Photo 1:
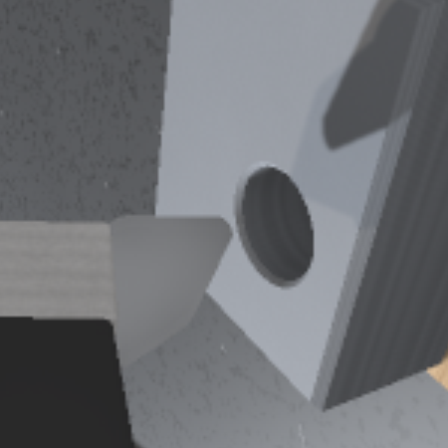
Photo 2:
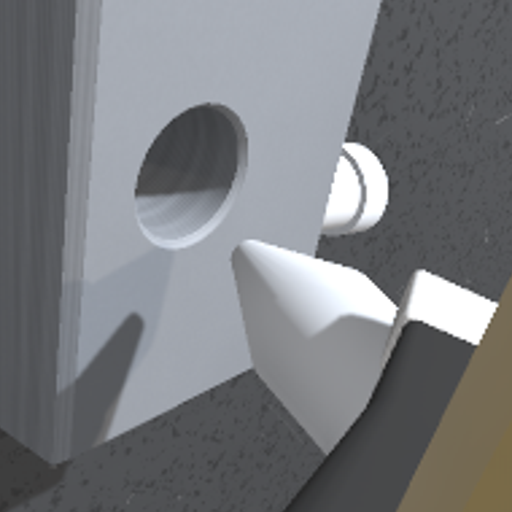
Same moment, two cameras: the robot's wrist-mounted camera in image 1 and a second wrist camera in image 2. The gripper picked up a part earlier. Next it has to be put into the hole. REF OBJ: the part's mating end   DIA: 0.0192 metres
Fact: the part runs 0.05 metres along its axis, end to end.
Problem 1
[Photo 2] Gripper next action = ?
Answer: Swing the part's rear end 11° toward the top of the picture and 14° further from the camera, pivoting on its tip. Move the part 5 mm toward the top of the picture and 1 mm nearer to the camera. Then slide it straight in.
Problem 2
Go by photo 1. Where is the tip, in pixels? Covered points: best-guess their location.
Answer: (220, 230)
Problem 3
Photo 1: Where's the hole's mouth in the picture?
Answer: (271, 226)
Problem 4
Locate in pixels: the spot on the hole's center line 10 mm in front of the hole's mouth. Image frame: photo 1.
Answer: (221, 242)
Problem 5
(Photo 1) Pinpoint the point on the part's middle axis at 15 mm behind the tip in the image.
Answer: (157, 269)
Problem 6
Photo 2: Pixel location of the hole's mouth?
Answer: (195, 179)
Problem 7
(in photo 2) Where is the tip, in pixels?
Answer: (246, 254)
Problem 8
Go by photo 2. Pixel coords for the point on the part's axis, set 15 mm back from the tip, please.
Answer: (306, 319)
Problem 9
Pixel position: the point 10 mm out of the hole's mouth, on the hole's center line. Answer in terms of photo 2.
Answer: (250, 213)
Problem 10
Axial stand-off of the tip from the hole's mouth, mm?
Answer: 12 mm
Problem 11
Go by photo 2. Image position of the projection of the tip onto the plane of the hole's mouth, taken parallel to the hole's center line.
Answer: (179, 212)
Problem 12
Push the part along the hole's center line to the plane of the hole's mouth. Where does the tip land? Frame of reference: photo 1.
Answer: (284, 209)
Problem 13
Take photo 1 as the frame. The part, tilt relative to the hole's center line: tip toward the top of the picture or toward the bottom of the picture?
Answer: up
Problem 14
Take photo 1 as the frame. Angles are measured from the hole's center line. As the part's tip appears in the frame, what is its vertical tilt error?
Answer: Tip tilted up
